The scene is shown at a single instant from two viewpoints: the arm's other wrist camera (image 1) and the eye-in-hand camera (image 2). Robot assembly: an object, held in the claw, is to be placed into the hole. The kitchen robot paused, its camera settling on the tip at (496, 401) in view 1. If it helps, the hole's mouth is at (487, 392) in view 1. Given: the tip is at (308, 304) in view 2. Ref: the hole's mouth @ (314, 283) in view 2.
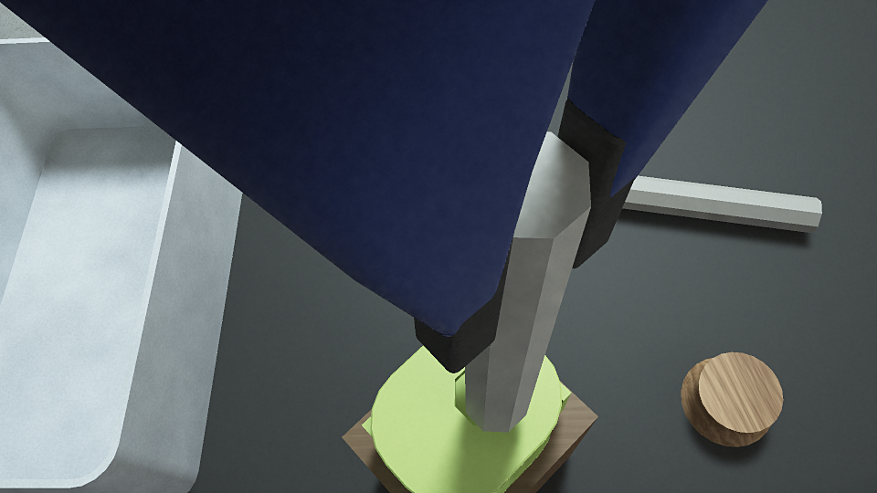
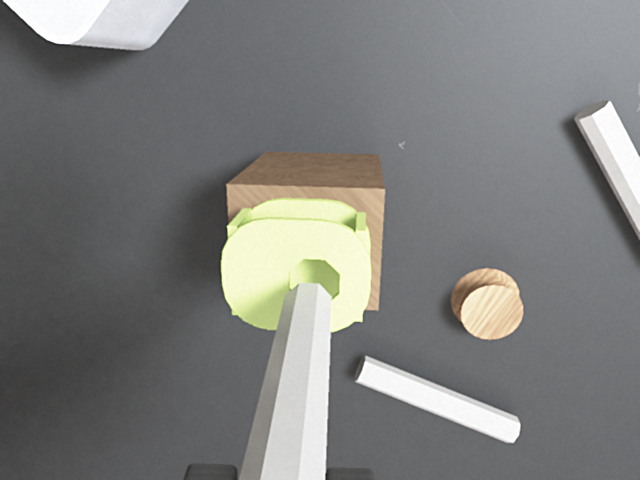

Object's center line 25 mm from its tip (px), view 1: (500, 369)
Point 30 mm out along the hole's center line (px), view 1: (486, 358)
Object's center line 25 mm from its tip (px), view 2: (302, 347)
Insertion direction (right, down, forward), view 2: [0.09, -0.32, 0.94]
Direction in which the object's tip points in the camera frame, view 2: [0.04, -0.32, 0.95]
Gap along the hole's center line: 0.0069 m
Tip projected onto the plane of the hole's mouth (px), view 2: (310, 294)
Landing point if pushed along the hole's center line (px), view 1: (495, 407)

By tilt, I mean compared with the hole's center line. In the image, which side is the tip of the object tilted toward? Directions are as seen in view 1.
Left

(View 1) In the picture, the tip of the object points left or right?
left

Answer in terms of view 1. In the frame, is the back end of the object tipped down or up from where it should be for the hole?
up

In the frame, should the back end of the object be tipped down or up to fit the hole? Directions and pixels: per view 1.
down

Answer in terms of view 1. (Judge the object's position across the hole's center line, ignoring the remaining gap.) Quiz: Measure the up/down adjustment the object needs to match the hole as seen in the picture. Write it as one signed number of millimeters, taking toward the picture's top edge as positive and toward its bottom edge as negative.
+3.8 mm

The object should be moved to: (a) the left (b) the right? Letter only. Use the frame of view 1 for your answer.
a
